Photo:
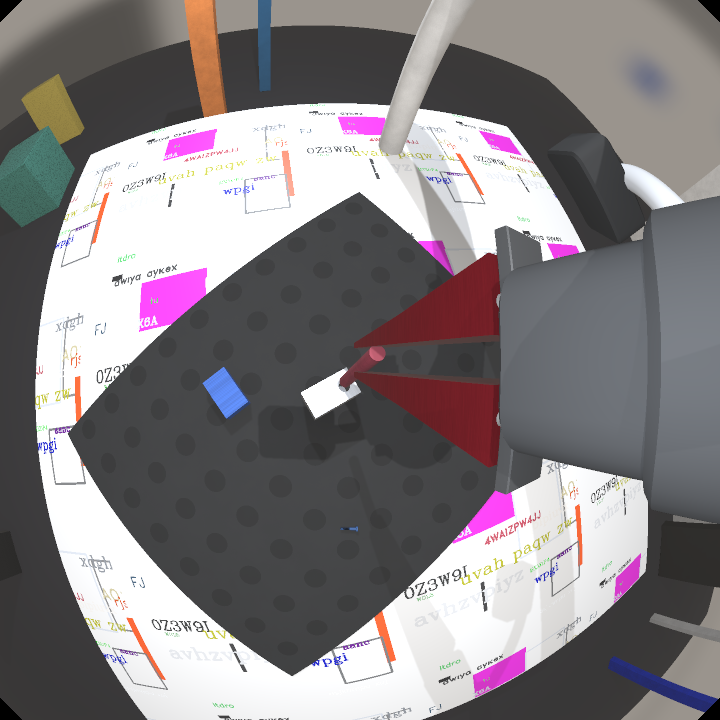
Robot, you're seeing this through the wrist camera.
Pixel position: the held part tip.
[345, 381]
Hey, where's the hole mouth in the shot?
[344, 386]
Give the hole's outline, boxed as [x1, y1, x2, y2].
[338, 380, 349, 391]
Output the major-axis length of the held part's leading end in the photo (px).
12
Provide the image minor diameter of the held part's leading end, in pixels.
11
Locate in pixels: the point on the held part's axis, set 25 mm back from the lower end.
[352, 374]
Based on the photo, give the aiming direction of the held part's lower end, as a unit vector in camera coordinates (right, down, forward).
[-0.27, 0.26, 0.93]
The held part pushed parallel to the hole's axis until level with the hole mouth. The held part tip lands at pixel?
[342, 385]
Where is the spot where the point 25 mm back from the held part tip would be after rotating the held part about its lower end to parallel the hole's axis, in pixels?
[349, 375]
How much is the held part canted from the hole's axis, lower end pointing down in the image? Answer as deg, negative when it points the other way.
1
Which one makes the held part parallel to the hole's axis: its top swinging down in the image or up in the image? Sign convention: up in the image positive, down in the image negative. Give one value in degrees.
-1
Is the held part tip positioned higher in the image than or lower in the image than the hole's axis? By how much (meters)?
0.0004 m higher
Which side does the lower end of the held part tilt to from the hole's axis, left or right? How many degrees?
6° left
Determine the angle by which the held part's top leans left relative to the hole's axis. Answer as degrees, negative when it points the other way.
-6
